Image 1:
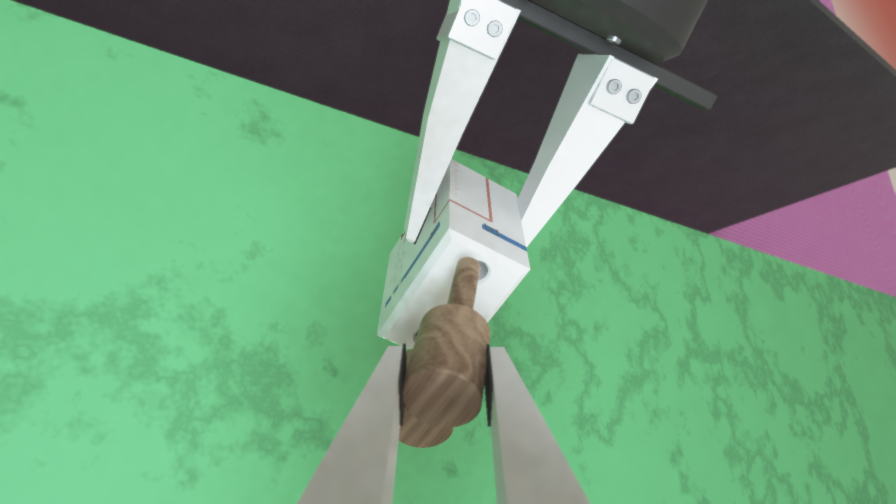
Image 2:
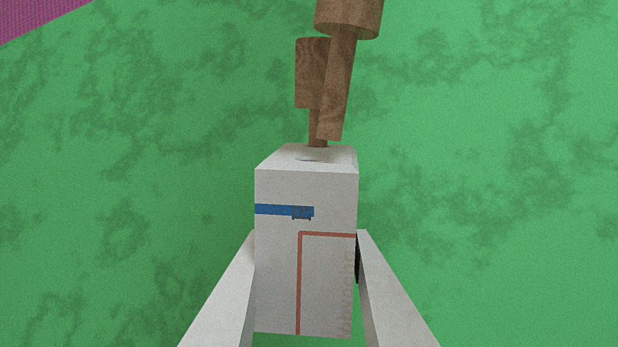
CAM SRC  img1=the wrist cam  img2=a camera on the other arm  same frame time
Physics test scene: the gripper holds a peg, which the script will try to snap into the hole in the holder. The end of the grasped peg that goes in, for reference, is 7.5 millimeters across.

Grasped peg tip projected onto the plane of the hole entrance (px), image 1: [467, 254]
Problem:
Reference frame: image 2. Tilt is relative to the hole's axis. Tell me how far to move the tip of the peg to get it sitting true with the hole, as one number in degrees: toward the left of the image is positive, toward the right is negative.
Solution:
-7°
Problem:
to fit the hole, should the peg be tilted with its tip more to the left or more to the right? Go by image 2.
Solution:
right
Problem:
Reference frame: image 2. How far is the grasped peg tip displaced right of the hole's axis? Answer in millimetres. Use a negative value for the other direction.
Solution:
5.3
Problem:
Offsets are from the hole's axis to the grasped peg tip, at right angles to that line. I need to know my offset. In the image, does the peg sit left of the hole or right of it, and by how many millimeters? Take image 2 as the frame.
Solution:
Right of it, 5.3 mm
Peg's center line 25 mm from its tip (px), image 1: [457, 317]
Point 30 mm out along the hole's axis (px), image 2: [312, 59]
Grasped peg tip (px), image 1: [468, 267]
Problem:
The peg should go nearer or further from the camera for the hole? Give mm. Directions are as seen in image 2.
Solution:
Further, 4.8 mm.
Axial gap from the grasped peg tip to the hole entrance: 6.8 mm
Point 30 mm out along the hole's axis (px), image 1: [478, 333]
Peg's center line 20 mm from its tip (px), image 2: [339, 71]
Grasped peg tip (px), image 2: [328, 139]
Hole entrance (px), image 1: [475, 272]
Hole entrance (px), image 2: [310, 159]
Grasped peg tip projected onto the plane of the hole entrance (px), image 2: [327, 162]
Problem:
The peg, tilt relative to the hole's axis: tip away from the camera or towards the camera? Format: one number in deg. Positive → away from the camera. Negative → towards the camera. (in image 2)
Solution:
-3
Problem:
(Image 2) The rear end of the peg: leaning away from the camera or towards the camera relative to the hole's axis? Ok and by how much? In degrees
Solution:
3° away
